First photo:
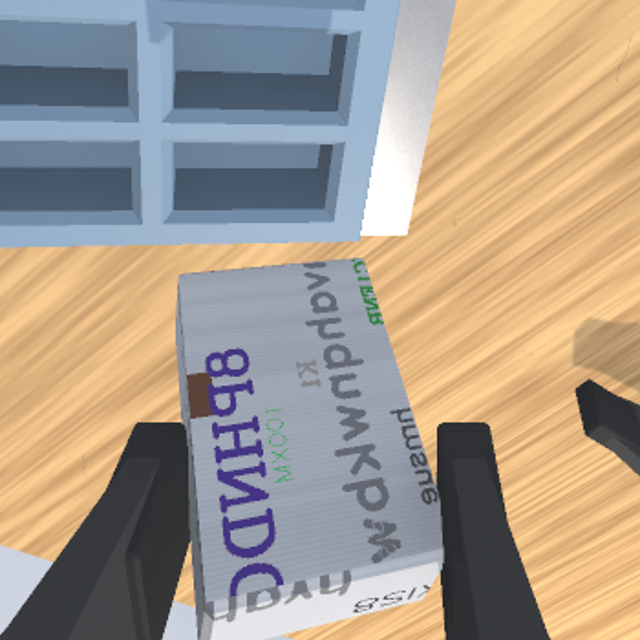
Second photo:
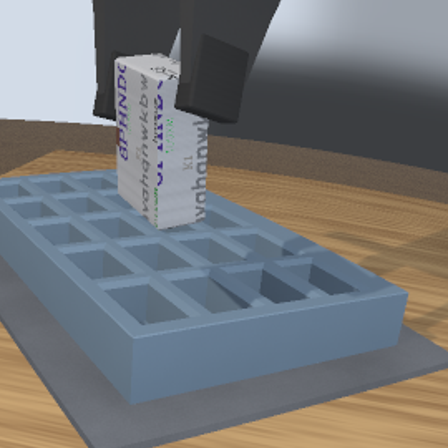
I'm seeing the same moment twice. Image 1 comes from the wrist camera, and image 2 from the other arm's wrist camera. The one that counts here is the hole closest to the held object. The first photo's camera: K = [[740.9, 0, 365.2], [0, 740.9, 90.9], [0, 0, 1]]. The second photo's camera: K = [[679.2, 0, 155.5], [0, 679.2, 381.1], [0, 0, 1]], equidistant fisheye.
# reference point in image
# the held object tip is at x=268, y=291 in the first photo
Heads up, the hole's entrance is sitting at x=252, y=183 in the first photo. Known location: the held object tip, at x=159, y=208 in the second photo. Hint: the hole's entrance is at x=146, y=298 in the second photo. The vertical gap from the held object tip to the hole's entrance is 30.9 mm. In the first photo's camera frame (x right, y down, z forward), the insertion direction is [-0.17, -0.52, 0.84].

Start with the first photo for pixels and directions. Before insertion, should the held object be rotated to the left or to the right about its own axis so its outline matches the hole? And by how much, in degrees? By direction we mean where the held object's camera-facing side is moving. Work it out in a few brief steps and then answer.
Across its leading end, its midline runs from x=182, y=299 to x=348, y=283
Matched to the hole, that would run from x=182, y=301 to x=348, y=281
So it's rolled about 2° to the right
Answer: left, 2 deg

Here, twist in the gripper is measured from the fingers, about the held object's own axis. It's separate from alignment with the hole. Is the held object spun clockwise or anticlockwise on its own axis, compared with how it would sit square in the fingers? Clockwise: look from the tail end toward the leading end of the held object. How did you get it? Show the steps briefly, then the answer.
Across its leading end, its midline runs from x=182, y=299 to x=348, y=283
Square in the fingers, that would run from x=183, y=311 to x=349, y=271
So it's rolled about 13° clockwise
Answer: clockwise

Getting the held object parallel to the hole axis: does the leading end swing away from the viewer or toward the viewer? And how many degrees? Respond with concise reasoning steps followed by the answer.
Leading end at x=268, y=291
30 mm back along its center line: x=302, y=471
If it were straight, that would be at x=280, y=460
The difference has a component of 17.9 px away from the viewer
At about 4.32 px/mm, that's 17.9 / 4.32 = 4.1 mm
Its tail end leans asin(4.1 / 30) = 8° that way, so its leading end points toward the viewer
Answer: away, 8 deg

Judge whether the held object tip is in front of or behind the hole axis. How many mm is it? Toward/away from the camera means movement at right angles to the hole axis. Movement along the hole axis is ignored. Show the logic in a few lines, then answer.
The first photo: leading end at x=268, y=291, hole at x=252, y=183
The second photo: leading end at x=159, y=208, hole at x=146, y=298
Let g be the gap along the axis, d the offset away from the first photo's camera, and s the offset to the right in the first photo
s ≈ 1.5 mm
In the first photo it looks 18.0 mm out along the axis: 0.62 g + 0.78 d - 0.01 s = 18.0
In the second photo it looks 28.3 mm out along the axis: 0.92 g - 0.22 d - 0.32 s = 28.3
Solving: g = 30.9 mm, d = -1.5 mm
Answer: in front, 1.5 mm

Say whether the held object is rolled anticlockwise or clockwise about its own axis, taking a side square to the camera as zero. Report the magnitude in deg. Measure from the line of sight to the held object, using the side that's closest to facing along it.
clockwise, 13 deg

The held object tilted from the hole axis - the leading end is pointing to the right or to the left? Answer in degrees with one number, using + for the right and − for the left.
-6

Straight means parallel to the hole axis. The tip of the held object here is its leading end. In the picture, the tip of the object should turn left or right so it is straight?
right
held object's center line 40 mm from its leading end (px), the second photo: x=159, y=84
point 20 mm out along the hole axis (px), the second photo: x=150, y=241
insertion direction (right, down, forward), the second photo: [-0.06, 0.86, 0.50]
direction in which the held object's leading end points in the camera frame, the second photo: [0.00, 0.78, 0.63]
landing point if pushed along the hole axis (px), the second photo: x=153, y=299
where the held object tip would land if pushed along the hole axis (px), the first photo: x=260, y=176
